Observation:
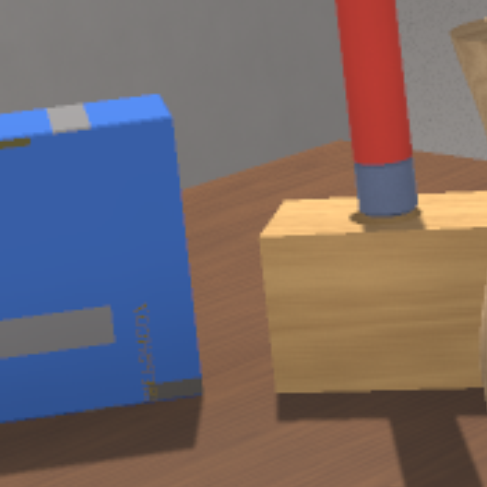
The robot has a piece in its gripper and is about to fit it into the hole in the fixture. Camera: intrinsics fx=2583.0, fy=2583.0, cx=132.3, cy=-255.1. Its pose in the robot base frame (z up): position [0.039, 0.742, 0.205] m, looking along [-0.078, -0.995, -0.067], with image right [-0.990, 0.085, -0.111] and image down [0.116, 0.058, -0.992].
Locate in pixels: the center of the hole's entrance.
[385, 214]

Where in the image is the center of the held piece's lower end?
[388, 210]

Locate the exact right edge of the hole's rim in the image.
[421, 211]

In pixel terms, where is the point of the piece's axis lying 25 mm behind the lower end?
[377, 111]

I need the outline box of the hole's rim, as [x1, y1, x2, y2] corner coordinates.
[349, 205, 421, 224]

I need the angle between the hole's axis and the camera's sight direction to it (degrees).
75

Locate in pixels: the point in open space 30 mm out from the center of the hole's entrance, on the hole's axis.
[372, 95]

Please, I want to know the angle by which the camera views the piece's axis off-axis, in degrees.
75

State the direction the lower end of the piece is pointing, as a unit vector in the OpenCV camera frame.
[0.12, 0.99, 0.07]

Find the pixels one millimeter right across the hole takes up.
4.1

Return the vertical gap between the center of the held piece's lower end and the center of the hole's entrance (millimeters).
1.4

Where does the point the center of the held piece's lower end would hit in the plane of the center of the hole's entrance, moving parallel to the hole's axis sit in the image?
[389, 215]

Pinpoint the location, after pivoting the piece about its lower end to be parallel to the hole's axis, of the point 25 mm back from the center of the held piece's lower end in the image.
[378, 110]

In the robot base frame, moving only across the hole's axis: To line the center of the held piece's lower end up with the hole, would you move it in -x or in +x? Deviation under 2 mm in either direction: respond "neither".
neither

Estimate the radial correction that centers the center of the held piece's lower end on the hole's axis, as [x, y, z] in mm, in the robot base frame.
[0.8, -1.3, 0.0]

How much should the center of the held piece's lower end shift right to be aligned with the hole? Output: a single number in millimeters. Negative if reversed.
-1.0

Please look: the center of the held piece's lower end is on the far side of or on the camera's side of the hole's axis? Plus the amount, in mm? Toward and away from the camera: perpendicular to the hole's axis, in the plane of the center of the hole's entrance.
Unclear from this view: somewhere between 11.0 mm to the camera's side and 1.0 mm to the far side. A closer look or another angle would help.

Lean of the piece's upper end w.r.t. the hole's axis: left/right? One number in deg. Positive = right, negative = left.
0

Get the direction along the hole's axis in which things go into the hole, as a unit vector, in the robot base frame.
[0.00, 0.00, -1.00]

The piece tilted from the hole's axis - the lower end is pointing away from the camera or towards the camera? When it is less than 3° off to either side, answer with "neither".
neither

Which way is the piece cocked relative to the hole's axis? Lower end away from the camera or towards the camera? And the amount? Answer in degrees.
0°

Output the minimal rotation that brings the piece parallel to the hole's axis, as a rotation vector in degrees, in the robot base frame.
[0, 0, 0]
